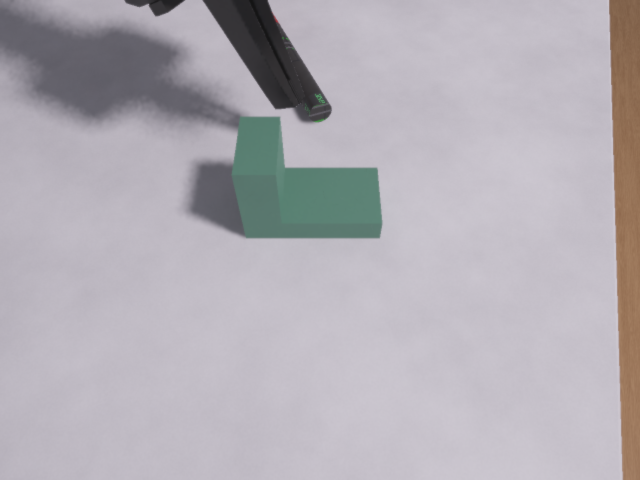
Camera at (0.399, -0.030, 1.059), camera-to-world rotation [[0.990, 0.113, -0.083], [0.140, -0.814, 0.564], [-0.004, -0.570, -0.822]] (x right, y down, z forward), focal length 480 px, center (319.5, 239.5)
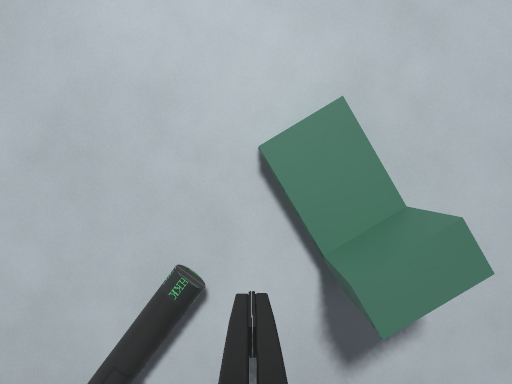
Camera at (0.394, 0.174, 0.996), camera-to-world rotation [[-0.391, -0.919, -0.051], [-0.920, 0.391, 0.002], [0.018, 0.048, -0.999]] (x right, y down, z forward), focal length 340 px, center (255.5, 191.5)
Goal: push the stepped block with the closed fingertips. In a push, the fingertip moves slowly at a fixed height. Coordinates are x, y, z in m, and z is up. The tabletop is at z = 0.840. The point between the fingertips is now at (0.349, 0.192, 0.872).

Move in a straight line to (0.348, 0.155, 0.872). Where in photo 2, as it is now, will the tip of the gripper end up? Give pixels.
(344, 269)

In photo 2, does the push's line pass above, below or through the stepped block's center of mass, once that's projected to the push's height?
Below it

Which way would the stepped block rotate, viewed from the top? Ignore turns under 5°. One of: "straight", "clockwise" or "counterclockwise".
counterclockwise
